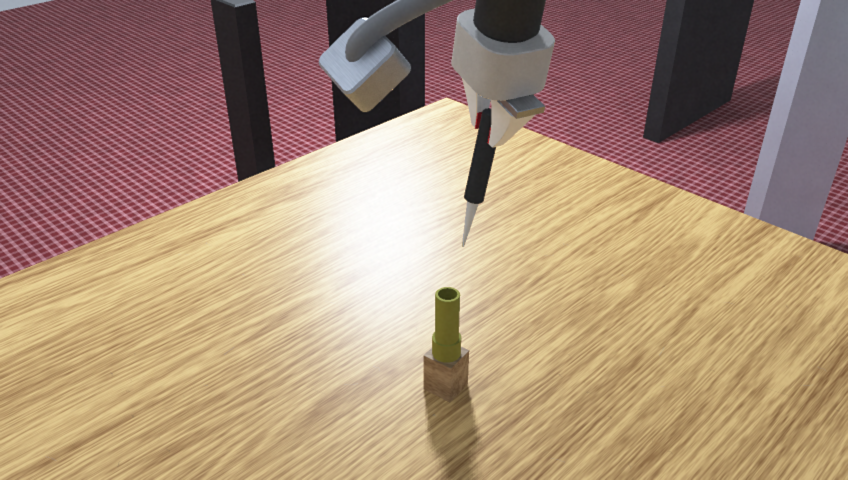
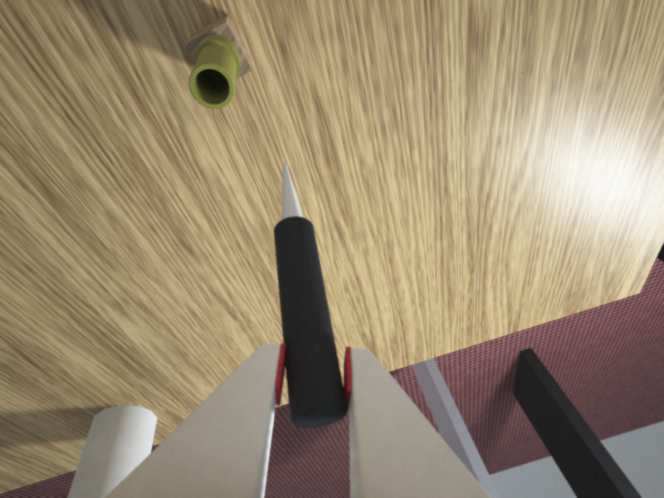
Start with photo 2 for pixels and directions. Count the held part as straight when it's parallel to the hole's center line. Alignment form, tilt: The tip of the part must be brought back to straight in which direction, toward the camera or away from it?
The tip must be brought back 11° away from the camera.

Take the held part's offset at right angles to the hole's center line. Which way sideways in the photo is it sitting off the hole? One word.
right

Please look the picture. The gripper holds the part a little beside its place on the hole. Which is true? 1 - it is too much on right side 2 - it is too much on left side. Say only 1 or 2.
1

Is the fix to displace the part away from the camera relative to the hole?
No
